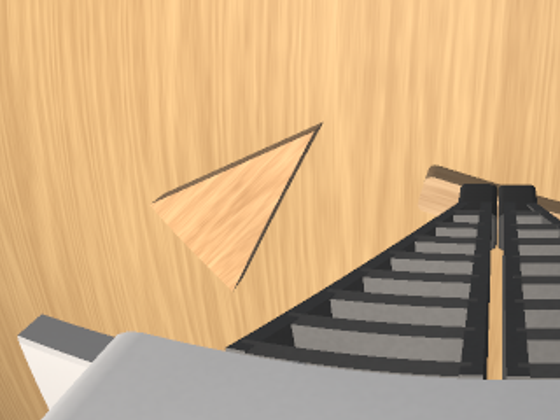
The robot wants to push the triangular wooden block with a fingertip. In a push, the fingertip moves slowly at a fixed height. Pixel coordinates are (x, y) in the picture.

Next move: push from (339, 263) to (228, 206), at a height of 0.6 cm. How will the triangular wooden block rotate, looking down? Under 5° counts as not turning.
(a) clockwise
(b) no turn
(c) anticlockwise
b
